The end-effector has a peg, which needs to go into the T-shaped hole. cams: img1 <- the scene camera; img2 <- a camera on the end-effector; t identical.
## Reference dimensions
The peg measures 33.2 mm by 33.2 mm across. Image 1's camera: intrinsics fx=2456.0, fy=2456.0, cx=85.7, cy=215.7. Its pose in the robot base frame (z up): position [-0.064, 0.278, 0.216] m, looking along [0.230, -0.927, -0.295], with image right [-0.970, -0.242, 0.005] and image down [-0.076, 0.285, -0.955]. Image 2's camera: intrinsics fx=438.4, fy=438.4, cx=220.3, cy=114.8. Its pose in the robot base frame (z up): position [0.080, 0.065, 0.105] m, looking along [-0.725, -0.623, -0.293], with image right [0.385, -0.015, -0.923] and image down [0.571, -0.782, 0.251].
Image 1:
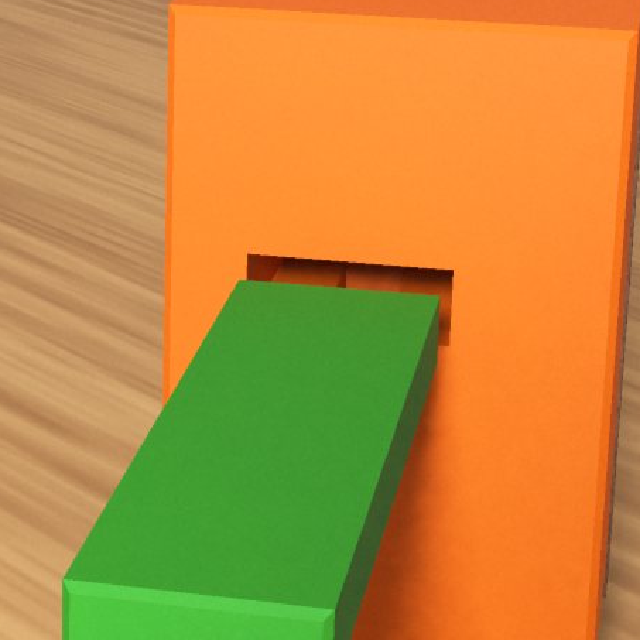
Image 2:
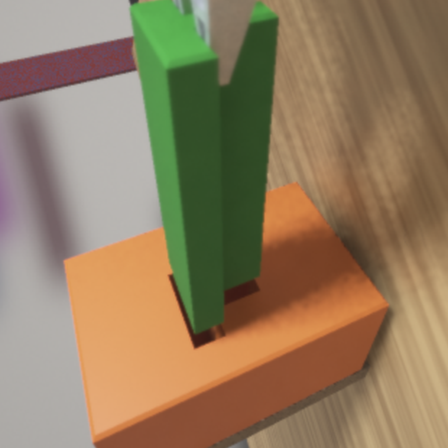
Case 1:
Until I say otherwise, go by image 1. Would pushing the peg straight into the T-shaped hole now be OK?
Yes. It's lined up and straight, so slide it straight in.
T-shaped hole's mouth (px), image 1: x=345, y=359
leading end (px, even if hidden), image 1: x=336, y=379
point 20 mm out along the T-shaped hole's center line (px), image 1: x=327, y=400
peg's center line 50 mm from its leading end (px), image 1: x=286, y=497
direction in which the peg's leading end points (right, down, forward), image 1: [0.24, -0.29, 0.93]
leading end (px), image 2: x=219, y=282
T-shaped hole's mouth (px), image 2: x=218, y=294
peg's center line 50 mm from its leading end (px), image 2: x=216, y=203
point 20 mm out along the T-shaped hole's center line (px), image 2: x=217, y=268
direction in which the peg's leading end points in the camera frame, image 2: [0.02, 0.78, 0.62]
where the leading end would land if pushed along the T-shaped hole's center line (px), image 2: x=219, y=294
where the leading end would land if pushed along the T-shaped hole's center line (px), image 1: x=344, y=360
